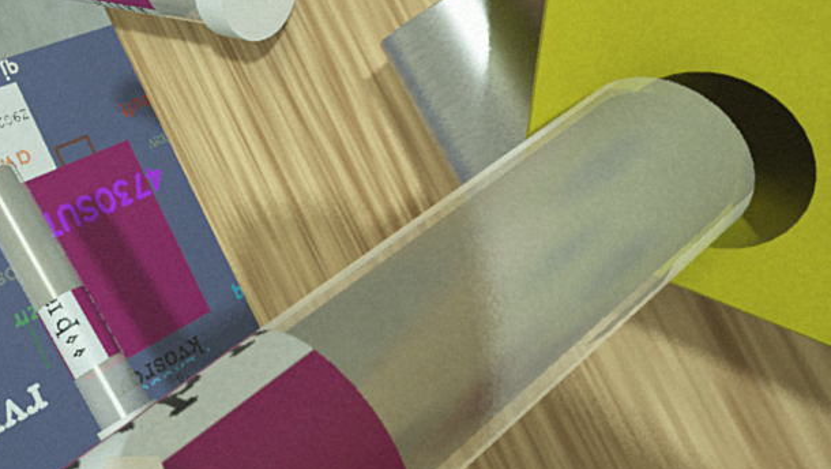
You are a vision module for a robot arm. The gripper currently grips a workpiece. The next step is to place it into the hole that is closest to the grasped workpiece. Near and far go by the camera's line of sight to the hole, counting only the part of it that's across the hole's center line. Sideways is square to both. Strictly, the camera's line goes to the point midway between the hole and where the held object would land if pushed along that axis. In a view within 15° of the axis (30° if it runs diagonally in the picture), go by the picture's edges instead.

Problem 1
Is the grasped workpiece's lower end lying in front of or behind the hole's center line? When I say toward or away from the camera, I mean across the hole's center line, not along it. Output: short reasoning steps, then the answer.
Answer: Tip at [662, 154], hole at [705, 161]
Gap along the axis ≈ 2.9 mm
Pushed straight in, it lands at [672, 147]
Its miss has a component of 14.4 px away from the viewer
Scale that way ≈ 7.14 px/mm
Offset = 14.4 / 7.14 = 2.0 mm
=> behind
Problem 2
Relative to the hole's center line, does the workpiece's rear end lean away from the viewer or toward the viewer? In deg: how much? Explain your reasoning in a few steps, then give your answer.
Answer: Tip at [662, 154]
50 mm back along its center line: [412, 355]
If it were straight, that would be at [435, 312]
The difference has a component of 48.5 px away from the viewer
At about 6.39 px/mm, that's 48.5 / 6.39 = 7.6 mm
Its rear end leans asin(7.6 / 50) = 9° that way, so its tip points toward the viewer
=> away, 9°
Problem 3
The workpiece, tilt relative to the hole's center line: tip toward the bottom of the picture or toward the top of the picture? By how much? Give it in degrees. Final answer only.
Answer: up, 2°
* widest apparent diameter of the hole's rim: 211 px
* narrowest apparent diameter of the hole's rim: 171 px
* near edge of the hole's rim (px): [785, 106]
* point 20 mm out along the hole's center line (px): [631, 216]
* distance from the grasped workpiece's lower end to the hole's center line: 4.3 mm
